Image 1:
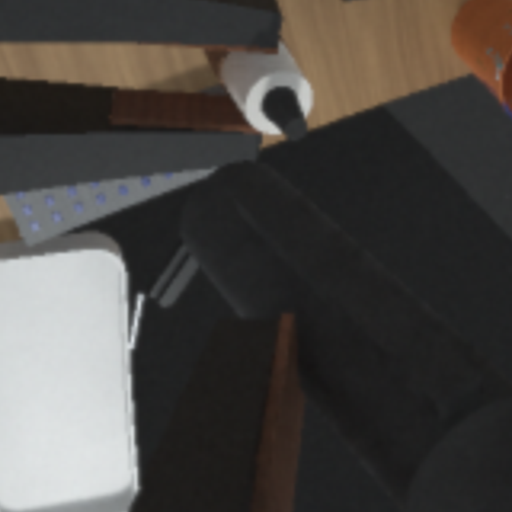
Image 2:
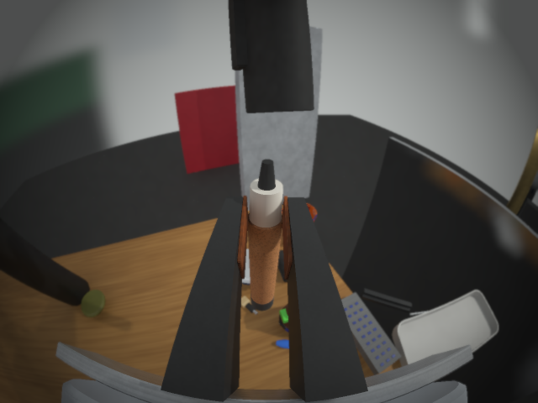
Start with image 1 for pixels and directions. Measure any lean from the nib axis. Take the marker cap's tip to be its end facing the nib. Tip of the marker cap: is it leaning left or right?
Left.
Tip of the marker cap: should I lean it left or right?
Right.
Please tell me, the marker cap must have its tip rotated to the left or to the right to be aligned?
To the right.
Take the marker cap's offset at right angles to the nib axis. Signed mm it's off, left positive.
14.7 mm
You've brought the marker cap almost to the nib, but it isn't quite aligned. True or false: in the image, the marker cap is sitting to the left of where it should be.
True
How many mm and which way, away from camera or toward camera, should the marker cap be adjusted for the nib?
6.8 mm away from the camera.
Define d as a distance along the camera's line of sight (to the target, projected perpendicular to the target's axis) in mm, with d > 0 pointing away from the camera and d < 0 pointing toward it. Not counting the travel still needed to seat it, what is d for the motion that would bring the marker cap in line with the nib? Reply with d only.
6.8
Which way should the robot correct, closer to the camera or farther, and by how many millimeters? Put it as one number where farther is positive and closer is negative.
+6.8 mm
